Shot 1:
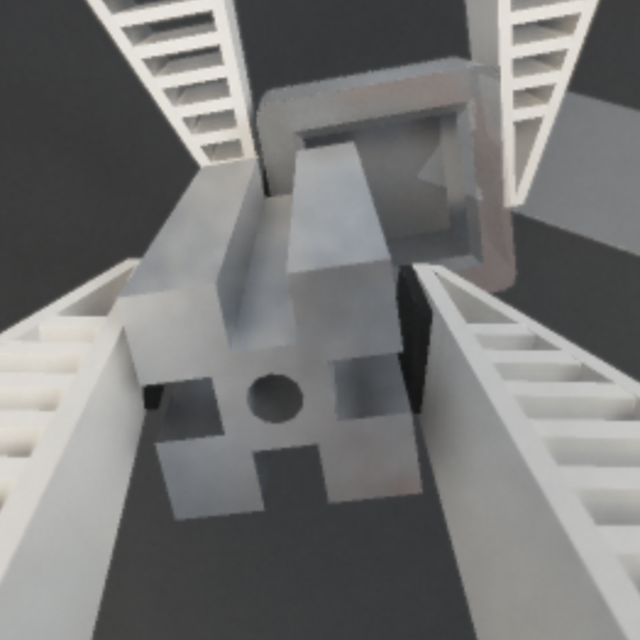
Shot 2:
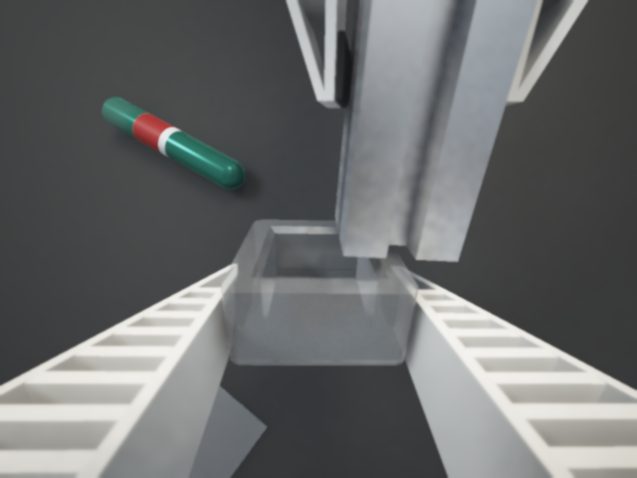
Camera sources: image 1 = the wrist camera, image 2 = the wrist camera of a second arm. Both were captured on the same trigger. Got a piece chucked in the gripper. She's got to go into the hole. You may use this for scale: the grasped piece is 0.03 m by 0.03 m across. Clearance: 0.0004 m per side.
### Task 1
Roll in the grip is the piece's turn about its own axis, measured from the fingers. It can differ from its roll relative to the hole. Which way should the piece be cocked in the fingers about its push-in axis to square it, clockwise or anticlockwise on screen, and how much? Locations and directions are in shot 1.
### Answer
clockwise, 11°
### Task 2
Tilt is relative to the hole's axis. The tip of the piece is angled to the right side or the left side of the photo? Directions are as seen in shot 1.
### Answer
It is angled to the right side.
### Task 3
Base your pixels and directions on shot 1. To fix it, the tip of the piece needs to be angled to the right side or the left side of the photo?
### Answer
It needs to be angled to the left side.
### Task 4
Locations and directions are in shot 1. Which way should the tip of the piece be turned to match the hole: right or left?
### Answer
Left
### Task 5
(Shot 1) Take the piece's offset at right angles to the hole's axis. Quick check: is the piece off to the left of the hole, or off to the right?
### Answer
It's off to the left.
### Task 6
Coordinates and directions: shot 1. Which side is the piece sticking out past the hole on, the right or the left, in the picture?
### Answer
left
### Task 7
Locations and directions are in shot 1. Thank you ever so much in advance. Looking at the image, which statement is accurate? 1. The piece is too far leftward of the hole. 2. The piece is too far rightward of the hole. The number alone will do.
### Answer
1
